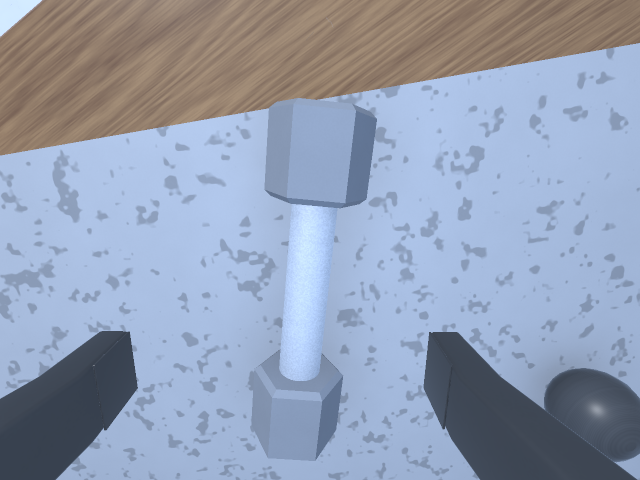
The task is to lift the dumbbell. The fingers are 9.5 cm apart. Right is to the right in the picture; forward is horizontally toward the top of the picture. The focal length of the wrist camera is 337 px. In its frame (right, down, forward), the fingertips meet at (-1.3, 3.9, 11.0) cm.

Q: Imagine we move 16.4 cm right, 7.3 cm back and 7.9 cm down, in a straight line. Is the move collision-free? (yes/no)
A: no
